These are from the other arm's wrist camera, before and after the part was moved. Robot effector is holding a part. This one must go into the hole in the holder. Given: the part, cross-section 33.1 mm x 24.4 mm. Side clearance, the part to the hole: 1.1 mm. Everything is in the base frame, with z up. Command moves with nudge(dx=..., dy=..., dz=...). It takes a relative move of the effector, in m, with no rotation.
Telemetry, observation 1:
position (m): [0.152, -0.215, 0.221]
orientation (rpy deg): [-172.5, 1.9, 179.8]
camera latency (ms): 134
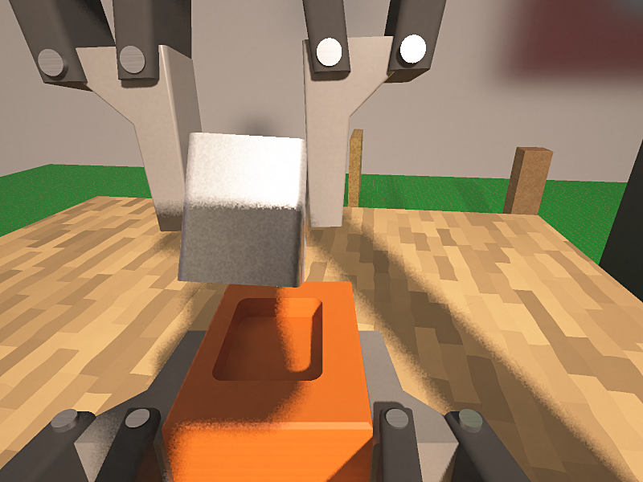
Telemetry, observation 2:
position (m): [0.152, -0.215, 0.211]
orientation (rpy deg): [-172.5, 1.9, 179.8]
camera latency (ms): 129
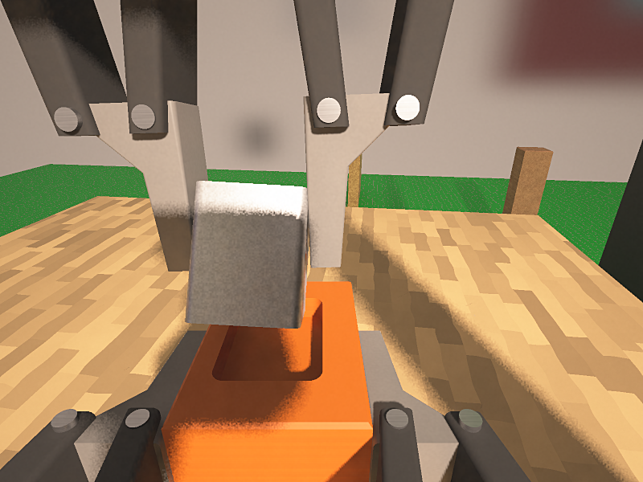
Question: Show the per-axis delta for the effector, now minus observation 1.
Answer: [0.000, 0.000, -0.010]

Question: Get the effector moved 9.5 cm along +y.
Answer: nudge(dx=0.000, dy=0.095, dz=0.000)
